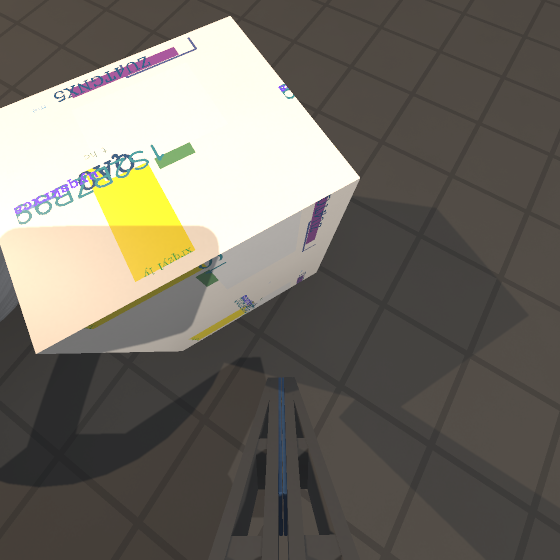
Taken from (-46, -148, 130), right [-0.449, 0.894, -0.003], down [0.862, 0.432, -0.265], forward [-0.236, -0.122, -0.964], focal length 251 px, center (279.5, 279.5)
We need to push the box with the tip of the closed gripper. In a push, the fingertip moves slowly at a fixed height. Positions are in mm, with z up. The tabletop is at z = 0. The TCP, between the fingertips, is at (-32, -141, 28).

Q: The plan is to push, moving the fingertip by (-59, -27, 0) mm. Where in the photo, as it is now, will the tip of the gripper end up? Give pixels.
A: (286, 233)

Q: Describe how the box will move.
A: It slides, and turns counterclockwise by about 25° (seen from above).

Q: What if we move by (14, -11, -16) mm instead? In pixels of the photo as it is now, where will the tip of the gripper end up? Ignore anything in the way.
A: (243, 405)

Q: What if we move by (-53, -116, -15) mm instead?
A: (132, 187)

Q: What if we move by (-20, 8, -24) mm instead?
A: (314, 351)

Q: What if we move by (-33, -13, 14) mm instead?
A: (291, 292)

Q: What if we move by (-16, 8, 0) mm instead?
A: (318, 363)
